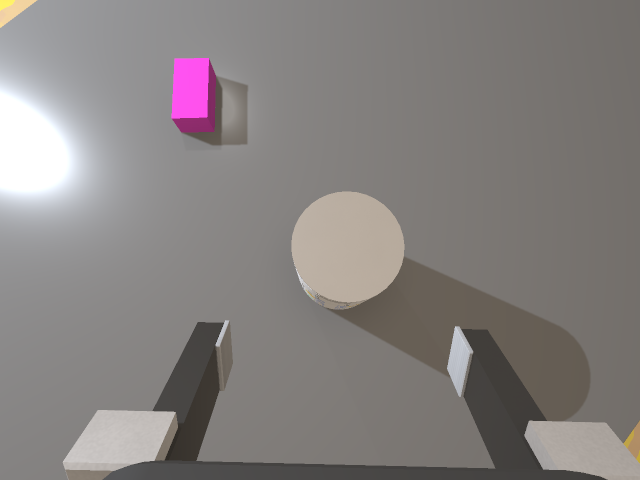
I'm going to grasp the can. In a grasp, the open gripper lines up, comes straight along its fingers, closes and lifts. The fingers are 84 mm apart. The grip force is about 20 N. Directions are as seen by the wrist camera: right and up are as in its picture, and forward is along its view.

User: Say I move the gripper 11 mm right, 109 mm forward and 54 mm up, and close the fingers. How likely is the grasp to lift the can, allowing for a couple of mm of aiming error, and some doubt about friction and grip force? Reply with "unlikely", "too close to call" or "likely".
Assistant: likely

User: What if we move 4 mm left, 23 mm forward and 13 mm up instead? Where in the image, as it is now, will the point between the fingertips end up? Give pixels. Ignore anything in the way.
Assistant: [329, 300]

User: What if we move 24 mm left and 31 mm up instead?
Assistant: [279, 263]

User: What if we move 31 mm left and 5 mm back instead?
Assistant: [259, 348]

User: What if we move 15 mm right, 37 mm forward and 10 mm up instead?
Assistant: [368, 303]
